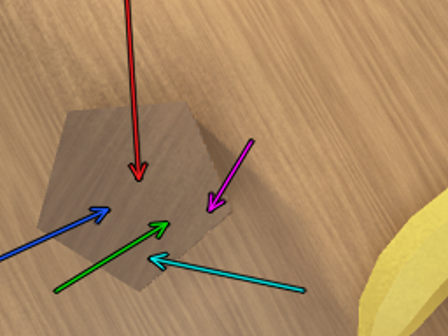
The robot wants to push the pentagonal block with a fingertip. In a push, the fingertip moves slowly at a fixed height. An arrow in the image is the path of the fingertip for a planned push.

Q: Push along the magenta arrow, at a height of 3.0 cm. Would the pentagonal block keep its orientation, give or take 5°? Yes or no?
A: No
